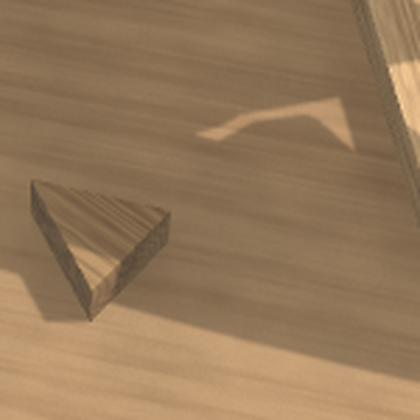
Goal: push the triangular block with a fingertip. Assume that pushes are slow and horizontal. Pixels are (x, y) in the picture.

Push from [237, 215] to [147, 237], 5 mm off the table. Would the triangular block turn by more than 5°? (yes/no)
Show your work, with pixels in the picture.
In the picture, it goes mostly left.
The center of mass is at [96, 242]. Projected to the push's height, it's at [96, 250].
The push's line passes through the center of mass.
Pushing left, through the center of mass, slides it with almost no turn.
Answer: no
